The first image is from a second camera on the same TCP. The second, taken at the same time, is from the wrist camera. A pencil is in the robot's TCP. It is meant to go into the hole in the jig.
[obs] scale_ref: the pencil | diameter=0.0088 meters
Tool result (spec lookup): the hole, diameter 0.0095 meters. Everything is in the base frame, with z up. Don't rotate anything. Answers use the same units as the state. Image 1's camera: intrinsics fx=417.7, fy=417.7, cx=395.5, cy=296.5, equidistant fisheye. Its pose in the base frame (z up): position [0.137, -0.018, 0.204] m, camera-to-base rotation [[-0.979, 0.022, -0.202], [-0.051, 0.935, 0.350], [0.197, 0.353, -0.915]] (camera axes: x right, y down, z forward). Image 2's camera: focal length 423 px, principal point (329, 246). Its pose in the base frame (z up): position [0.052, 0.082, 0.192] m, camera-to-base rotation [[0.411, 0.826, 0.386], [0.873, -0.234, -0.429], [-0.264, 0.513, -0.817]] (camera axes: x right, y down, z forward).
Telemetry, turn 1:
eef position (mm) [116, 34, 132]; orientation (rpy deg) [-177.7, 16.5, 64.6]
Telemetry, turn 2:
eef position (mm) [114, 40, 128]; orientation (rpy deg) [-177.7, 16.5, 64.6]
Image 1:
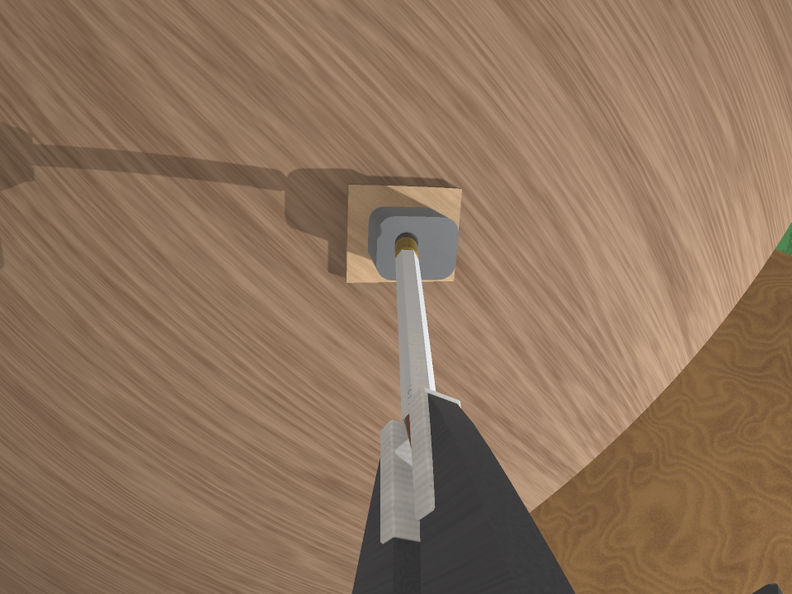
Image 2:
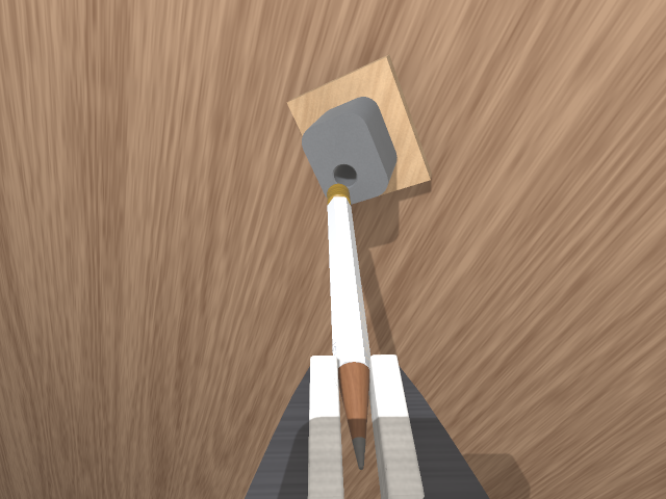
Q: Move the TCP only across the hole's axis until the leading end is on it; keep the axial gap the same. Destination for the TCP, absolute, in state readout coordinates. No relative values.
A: [112, 41, 128]
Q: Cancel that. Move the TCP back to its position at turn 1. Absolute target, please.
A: [116, 34, 132]
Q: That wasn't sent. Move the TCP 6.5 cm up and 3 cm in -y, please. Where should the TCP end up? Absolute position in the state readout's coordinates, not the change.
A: [114, 10, 193]
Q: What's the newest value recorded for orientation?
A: [-177.7, 16.5, 64.6]
